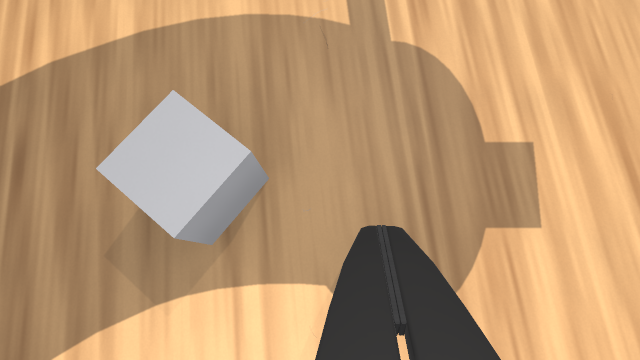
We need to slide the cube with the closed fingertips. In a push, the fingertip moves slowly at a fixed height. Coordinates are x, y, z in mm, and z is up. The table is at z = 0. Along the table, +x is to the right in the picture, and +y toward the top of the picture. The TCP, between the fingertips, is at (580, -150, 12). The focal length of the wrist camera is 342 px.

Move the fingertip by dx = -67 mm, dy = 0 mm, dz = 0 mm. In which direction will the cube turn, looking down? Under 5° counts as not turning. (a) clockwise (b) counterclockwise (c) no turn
a
